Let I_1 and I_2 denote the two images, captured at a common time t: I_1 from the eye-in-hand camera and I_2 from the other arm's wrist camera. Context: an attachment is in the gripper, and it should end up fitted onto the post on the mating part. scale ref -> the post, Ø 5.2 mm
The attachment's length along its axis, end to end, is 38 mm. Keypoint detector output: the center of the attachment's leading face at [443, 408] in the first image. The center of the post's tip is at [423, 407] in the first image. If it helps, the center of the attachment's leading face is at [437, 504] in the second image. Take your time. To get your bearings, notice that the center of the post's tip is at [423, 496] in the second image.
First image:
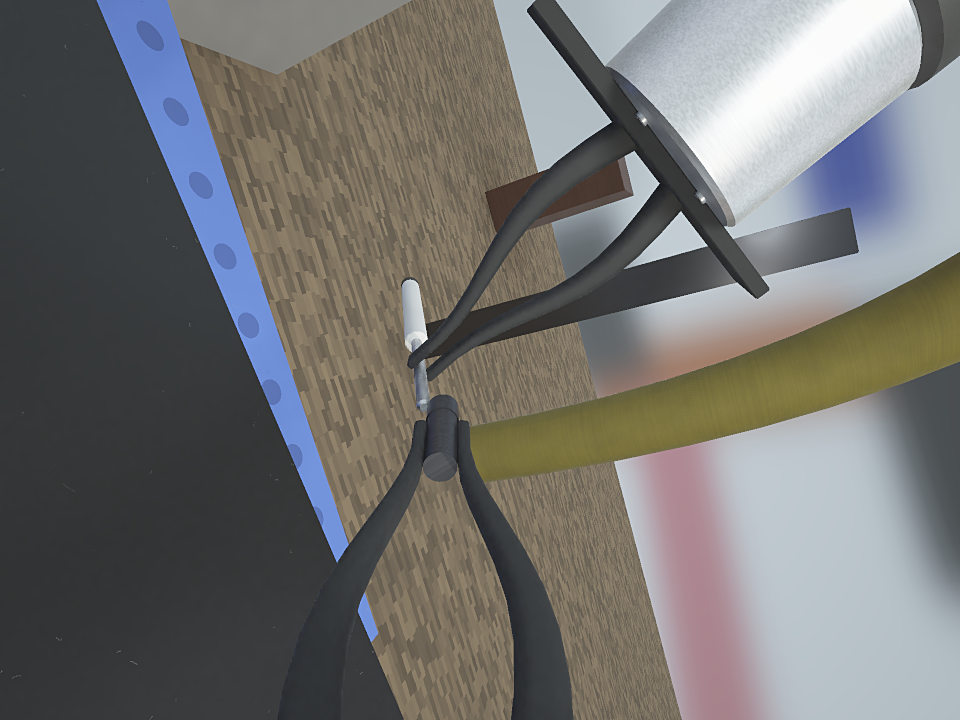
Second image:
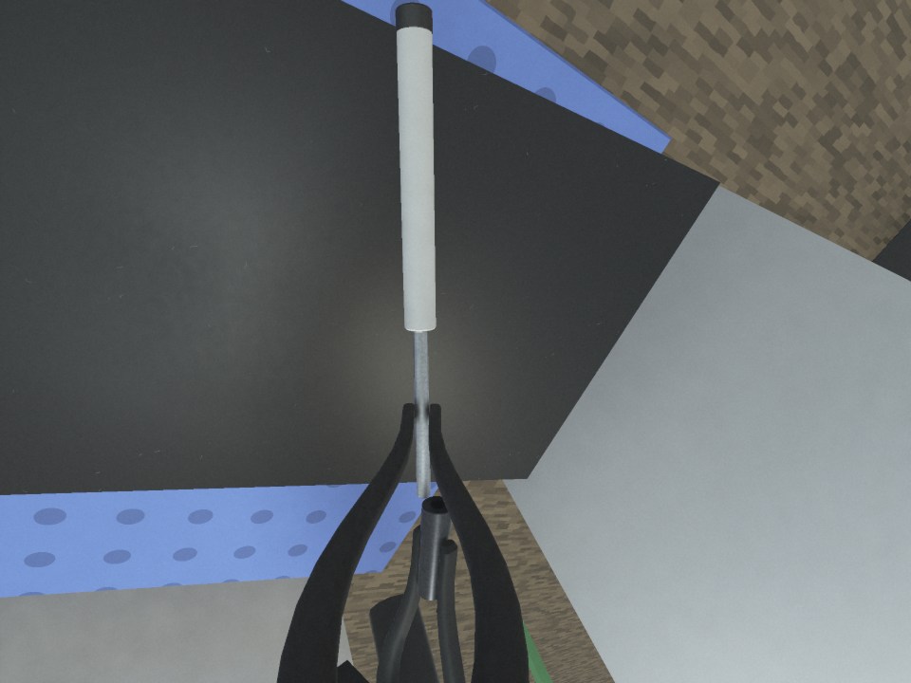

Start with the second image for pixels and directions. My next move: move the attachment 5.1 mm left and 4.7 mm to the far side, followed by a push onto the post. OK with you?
Not yet. Tilt the attachment's back end 5 degrees right and 4 degrees to the near side, pivoting on its leading end. Then make that move, and slide it straight on.
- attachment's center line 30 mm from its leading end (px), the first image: [440, 452]
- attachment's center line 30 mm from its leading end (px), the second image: [431, 572]
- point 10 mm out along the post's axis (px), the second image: [424, 520]
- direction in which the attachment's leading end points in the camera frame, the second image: [0.09, -0.95, -0.28]
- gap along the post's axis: 0.7 mm
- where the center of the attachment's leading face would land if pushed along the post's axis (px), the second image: [437, 502]
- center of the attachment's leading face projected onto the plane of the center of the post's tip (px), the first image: [442, 407]
